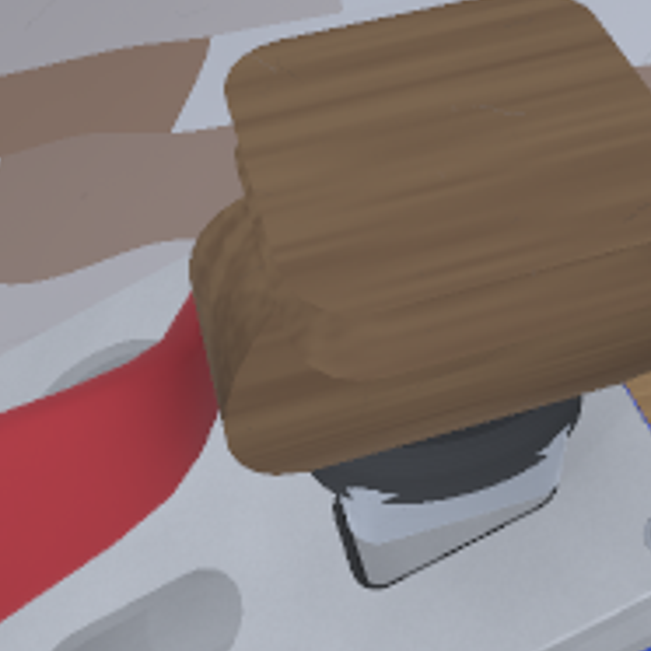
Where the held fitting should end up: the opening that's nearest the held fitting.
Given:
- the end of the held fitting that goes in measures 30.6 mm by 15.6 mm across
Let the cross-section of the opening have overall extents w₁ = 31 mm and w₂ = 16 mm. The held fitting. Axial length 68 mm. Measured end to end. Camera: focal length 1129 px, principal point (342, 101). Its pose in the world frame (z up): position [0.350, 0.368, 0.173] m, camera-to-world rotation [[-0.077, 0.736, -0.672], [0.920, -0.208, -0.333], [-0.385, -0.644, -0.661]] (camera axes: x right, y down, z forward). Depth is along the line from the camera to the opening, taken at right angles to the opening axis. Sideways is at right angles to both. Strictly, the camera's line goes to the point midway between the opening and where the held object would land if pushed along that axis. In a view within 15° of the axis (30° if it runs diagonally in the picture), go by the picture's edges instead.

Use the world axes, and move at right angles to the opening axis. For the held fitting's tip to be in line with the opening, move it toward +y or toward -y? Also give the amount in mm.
2 mm -y
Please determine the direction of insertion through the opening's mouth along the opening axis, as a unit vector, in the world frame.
[0.00, 0.00, -1.00]
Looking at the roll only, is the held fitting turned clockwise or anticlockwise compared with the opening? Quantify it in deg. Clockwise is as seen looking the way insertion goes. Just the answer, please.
2° clockwise
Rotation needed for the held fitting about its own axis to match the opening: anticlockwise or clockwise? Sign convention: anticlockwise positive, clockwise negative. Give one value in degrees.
2
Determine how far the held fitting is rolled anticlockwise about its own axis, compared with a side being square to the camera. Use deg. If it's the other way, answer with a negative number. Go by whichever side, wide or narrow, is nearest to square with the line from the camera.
21
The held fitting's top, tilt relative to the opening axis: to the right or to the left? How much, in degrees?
19° right
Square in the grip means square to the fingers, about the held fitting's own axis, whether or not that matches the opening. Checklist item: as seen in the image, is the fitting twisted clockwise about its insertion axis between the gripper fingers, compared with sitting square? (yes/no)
No
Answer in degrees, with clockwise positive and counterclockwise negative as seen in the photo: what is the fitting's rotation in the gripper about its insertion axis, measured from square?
-20°
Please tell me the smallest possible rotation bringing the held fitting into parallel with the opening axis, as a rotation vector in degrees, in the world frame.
[20, 5, 0]
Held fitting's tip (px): (444, 472)
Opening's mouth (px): (442, 492)
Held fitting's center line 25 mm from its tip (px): (447, 370)
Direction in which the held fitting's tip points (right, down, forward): [0.05, 0.74, 0.68]
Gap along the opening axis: 5 mm
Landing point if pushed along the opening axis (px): (456, 487)
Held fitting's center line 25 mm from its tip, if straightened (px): (380, 388)
